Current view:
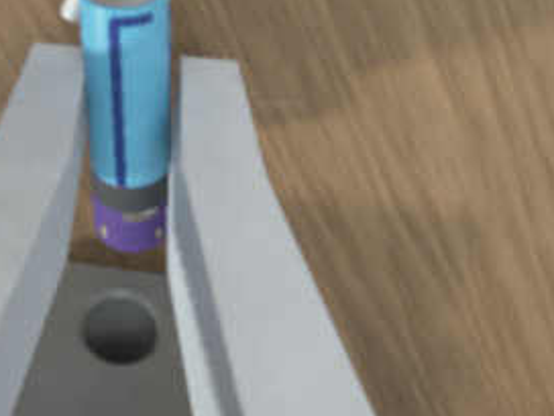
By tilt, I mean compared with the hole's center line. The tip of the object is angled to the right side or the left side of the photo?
It is angled to the right side.
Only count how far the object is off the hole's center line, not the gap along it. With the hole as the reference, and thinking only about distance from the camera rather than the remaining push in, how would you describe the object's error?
Closer to the camera than the target
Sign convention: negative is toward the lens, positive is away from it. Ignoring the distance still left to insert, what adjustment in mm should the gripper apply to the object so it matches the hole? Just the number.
2.2
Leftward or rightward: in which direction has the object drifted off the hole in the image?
Rightward
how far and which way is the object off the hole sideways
0.7 mm right
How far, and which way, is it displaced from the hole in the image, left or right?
0.7 mm right
